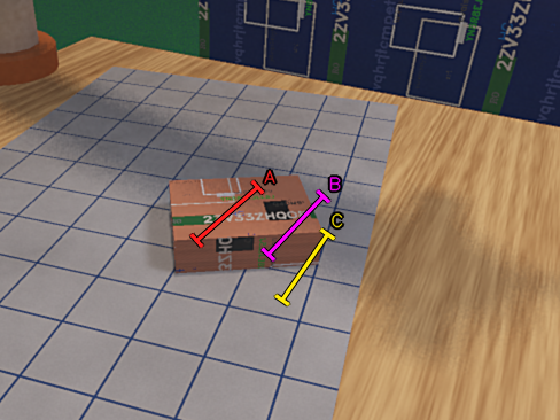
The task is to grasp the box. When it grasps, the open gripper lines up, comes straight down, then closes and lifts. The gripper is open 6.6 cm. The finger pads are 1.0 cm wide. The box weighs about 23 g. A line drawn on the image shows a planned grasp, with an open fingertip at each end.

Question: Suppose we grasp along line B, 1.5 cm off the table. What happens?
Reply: It slips out as the fingers close.
